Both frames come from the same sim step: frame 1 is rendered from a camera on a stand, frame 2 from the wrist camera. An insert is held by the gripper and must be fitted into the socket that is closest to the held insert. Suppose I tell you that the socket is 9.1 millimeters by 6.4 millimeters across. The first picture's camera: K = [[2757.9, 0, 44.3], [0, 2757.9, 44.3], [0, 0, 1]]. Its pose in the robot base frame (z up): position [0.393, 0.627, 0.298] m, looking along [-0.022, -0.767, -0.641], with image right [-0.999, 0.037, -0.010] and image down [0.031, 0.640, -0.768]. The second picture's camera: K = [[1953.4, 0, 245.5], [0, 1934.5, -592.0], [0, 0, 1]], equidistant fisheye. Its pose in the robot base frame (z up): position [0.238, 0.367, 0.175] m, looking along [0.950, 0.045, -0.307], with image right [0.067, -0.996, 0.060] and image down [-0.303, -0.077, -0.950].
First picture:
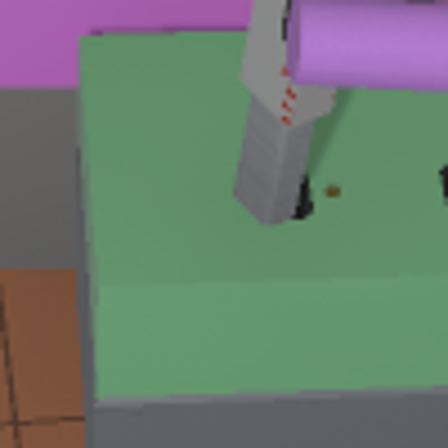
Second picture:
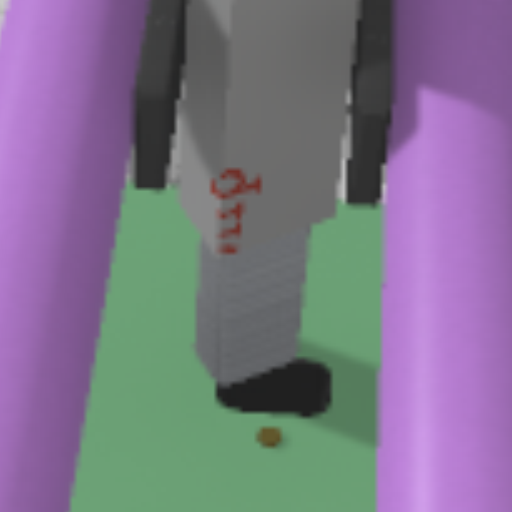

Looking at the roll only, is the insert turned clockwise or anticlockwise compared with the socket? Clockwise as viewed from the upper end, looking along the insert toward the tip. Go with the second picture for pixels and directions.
anticlockwise
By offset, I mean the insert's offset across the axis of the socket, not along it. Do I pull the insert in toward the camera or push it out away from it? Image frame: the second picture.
Pull it in toward the camera, 3.0 mm.
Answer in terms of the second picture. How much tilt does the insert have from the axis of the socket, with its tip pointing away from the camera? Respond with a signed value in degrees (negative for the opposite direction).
6
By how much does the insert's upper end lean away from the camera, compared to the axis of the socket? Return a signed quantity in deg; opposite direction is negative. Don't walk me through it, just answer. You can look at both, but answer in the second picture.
-6
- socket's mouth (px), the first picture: (284, 193)
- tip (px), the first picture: (263, 205)
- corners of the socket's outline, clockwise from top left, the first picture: (256, 171), (305, 169), (313, 217), (263, 218)
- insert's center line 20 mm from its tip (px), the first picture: (286, 88)
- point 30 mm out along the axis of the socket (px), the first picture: (295, 15)
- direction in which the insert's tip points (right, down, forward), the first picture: [-0.10, 0.76, 0.64]
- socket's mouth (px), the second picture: (273, 384)
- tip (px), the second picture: (245, 353)
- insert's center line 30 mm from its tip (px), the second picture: (264, 111)
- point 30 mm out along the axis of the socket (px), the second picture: (300, 117)
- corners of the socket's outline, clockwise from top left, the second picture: (222, 354), (329, 362), (326, 416), (216, 407)
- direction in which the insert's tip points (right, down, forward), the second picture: [-0.05, 0.91, 0.41]
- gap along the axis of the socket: 0.5 mm
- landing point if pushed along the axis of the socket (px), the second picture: (245, 357)
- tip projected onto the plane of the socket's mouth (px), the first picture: (263, 208)
